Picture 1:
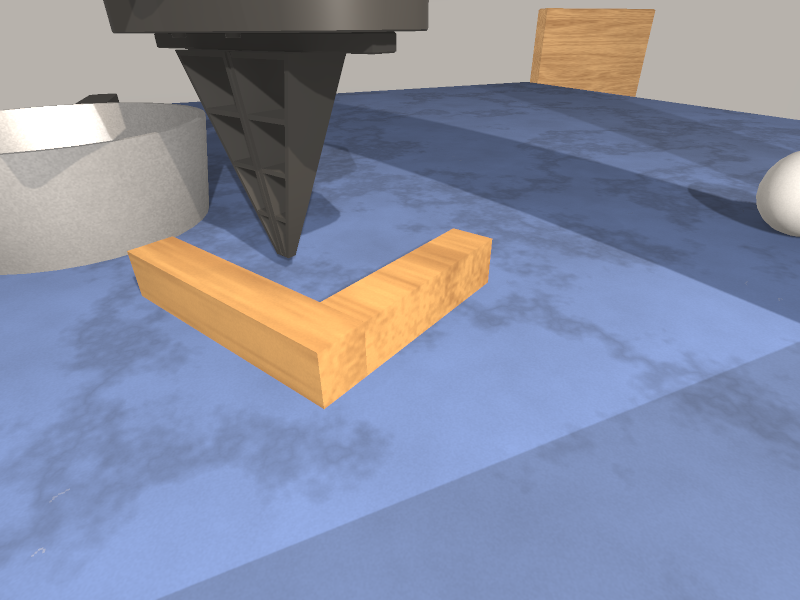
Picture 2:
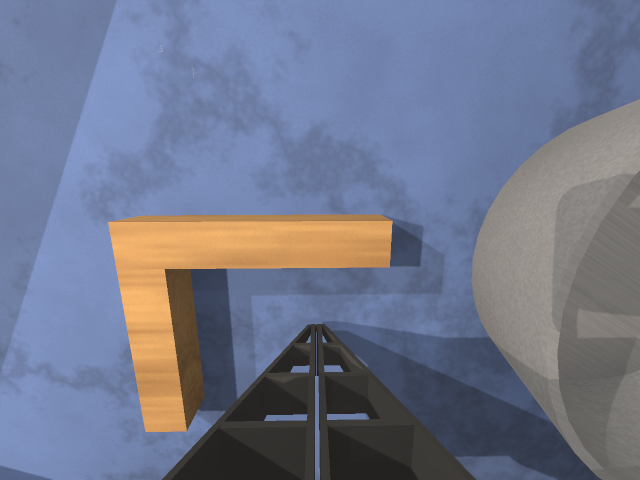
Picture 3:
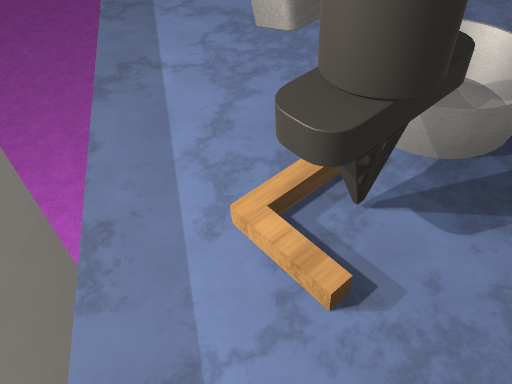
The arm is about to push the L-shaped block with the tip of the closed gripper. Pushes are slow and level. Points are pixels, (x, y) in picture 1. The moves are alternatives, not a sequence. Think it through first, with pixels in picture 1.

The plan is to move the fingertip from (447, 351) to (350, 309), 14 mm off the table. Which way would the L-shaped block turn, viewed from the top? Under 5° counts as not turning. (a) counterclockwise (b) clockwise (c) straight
Center of mass: (313, 299)
The line of the push goes through the center of mass.
That leaves almost no lever to turn it.
Answer: c

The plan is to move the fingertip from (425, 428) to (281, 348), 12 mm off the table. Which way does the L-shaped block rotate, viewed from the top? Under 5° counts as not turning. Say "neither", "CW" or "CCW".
Center of mass: (313, 299)
Looking along the push, its line passes 29 mm left of the center of mass.
Pushing on the left turns it clockwise.
Answer: CW
